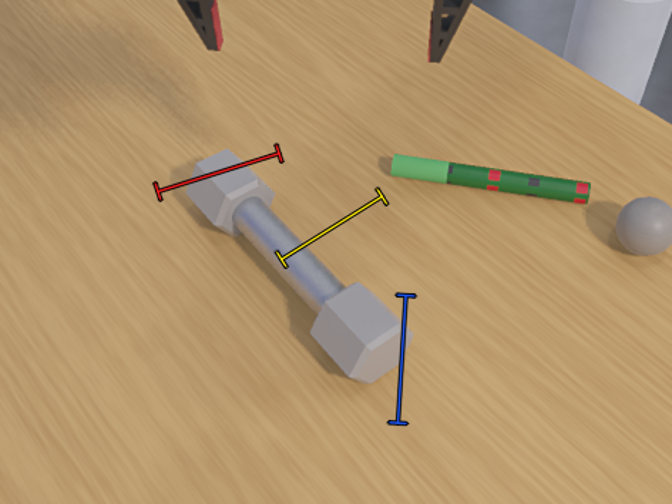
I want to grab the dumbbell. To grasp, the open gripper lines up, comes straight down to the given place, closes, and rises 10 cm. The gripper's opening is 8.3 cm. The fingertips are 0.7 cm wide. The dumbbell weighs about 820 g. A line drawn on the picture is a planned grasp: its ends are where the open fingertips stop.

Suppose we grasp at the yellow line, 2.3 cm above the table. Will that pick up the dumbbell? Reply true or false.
false
